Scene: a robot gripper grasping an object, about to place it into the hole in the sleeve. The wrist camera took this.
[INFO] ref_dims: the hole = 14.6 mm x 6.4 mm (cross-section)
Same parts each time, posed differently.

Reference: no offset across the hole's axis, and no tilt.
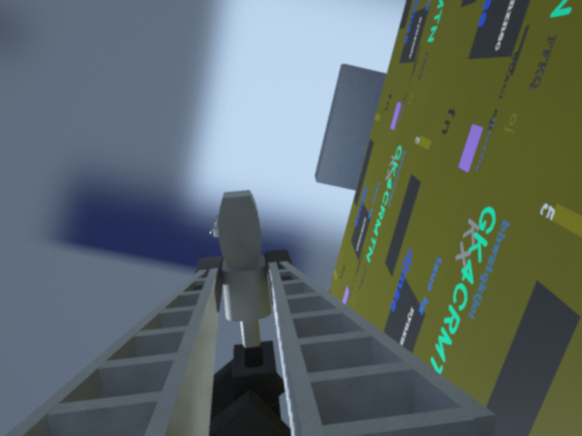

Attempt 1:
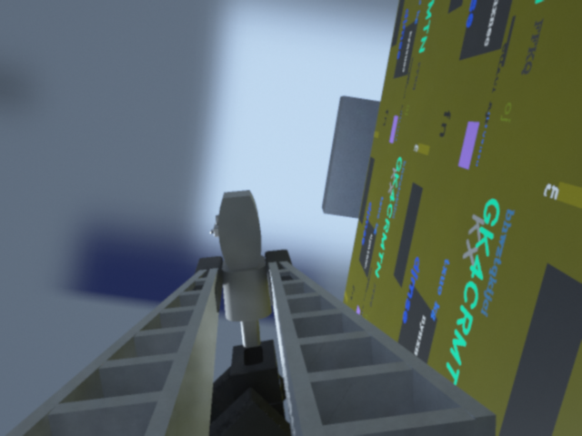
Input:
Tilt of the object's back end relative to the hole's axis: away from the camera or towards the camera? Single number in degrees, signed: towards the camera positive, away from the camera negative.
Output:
5
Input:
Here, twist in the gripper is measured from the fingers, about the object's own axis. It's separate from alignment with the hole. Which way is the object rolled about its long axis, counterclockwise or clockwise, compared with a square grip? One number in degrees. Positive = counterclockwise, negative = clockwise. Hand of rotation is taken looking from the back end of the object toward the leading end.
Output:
0
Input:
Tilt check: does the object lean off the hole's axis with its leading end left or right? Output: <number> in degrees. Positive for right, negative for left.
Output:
-3
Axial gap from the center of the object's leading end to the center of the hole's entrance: 3.2 mm

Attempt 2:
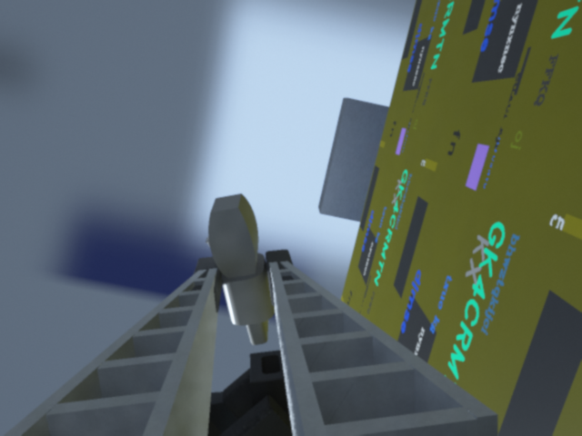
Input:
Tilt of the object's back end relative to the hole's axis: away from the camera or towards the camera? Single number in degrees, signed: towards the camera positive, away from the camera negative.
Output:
14
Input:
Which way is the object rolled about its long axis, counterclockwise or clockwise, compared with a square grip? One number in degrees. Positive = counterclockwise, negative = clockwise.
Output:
-6
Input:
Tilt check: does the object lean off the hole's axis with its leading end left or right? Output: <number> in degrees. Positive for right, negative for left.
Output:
7
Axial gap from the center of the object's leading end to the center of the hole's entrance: 10.2 mm

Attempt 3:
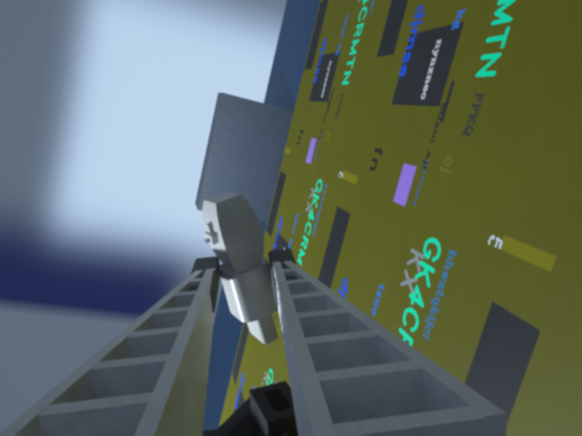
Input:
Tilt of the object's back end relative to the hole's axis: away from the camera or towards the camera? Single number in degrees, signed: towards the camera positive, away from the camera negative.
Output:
4
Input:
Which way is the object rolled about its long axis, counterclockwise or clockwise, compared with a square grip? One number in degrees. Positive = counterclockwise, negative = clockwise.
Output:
22
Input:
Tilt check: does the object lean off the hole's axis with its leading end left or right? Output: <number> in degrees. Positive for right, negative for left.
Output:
11
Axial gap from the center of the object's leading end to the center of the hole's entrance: 24.8 mm

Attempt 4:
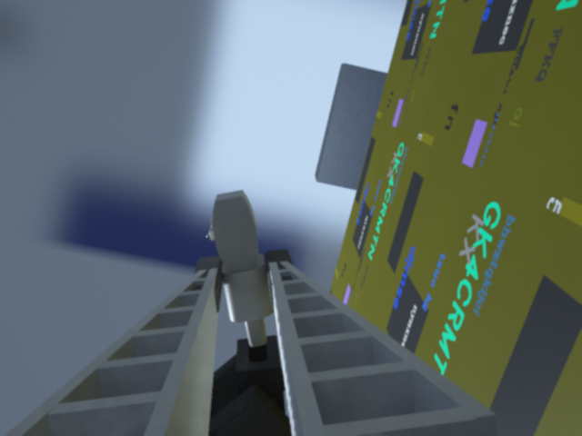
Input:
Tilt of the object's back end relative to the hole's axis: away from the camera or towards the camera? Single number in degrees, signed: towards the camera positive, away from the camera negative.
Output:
0
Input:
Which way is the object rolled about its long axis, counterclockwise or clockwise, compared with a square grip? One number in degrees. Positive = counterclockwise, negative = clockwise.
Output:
0
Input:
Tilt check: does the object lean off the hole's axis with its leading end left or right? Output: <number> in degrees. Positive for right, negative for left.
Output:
5
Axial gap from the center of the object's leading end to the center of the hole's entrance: 4.4 mm

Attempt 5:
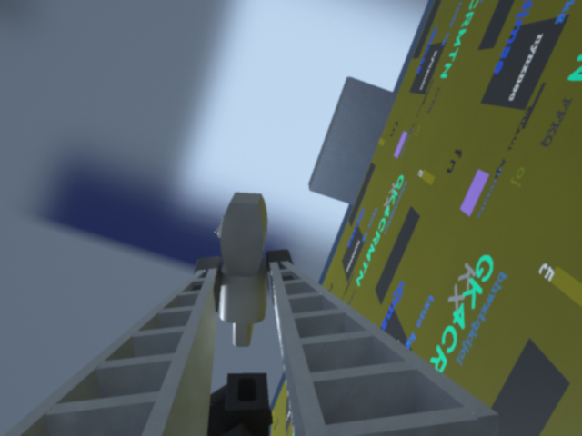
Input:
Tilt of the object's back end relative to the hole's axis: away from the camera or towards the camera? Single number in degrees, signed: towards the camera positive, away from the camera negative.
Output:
7
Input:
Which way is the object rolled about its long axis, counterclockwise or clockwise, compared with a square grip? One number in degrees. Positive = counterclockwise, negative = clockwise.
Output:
-8
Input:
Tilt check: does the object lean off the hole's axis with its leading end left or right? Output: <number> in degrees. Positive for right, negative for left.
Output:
0
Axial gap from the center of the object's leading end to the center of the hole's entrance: 18.0 mm

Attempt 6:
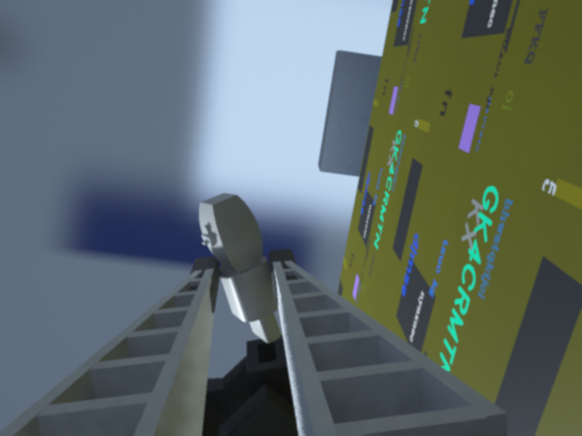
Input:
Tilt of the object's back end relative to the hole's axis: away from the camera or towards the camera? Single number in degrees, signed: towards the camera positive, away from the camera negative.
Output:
1
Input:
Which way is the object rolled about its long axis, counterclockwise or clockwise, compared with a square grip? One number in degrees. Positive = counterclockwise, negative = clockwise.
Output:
24
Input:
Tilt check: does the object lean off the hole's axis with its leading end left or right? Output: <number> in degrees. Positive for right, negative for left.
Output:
9
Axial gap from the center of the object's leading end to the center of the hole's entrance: 7.6 mm

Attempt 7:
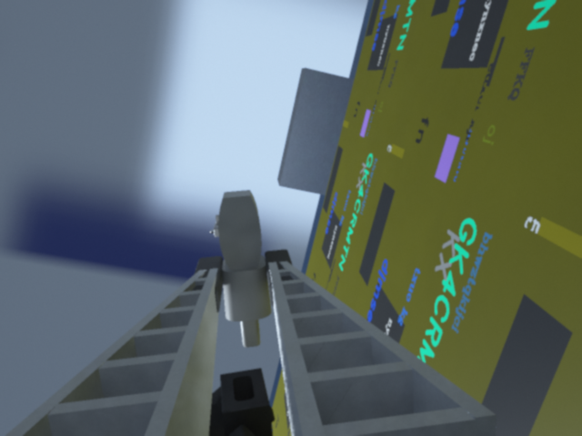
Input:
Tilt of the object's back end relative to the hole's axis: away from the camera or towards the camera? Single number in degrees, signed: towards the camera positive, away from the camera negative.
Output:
0
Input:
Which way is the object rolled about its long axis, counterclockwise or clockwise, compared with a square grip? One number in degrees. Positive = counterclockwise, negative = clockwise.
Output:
0
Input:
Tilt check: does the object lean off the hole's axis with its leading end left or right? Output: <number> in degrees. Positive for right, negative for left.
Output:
0
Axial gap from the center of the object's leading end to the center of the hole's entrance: 12.0 mm
